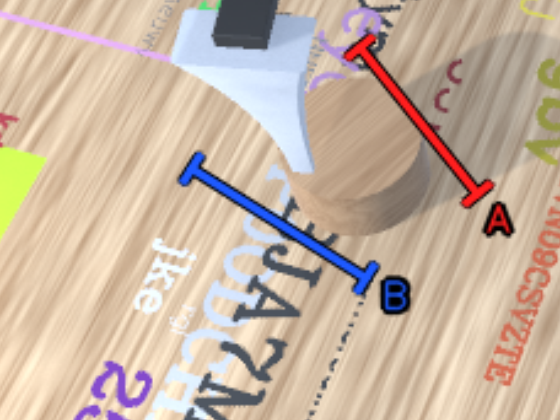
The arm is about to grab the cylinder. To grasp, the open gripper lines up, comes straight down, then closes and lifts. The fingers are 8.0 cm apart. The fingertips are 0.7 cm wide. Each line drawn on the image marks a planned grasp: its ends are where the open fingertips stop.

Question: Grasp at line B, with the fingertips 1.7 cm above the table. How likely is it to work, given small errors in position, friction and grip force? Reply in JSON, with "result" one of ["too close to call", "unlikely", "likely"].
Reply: {"result": "unlikely"}
